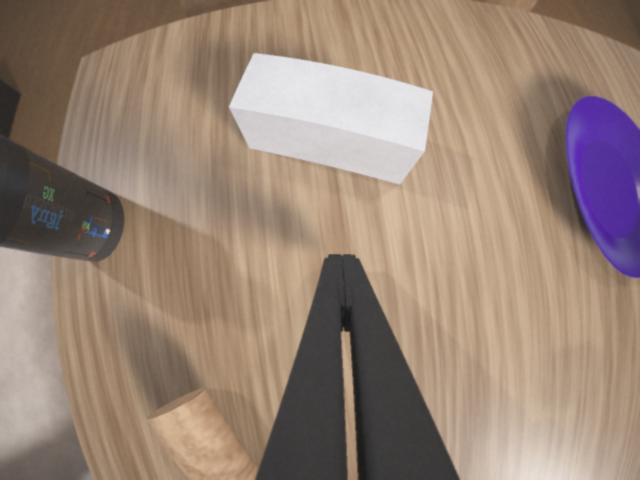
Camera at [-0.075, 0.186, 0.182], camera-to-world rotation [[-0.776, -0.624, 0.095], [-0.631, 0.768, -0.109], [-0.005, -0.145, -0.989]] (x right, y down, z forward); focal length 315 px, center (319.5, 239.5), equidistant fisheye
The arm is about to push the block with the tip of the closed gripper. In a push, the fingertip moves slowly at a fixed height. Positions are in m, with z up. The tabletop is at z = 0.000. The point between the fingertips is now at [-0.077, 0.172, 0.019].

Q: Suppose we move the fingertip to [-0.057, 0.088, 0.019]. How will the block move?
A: It slides, and turns counterclockwise by about 30° (seen from above).
